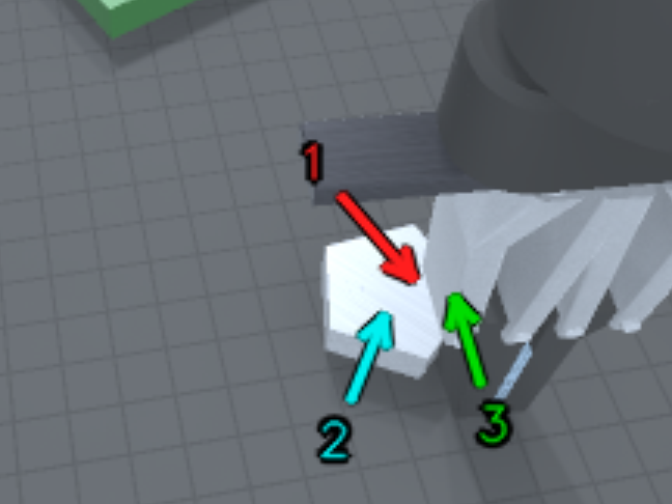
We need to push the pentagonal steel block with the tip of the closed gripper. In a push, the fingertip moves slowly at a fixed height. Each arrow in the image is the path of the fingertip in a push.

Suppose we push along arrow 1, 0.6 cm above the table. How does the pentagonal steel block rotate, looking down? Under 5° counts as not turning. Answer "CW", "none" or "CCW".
CW
